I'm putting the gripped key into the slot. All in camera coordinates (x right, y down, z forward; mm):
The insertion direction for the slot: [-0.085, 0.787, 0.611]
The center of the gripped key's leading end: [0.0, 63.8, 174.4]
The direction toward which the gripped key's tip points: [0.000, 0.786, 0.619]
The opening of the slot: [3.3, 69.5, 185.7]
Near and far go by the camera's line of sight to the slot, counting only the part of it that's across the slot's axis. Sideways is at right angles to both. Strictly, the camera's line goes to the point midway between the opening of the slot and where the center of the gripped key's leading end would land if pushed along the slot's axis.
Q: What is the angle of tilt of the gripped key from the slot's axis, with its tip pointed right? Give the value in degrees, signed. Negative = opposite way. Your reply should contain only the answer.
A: 5

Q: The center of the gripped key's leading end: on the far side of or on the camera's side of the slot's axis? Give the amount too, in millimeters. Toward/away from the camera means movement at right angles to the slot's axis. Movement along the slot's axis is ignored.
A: camera's side, 6 mm

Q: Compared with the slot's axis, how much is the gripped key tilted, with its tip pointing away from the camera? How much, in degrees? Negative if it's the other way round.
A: 1

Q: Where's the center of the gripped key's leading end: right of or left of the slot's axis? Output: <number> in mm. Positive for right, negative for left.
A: -3
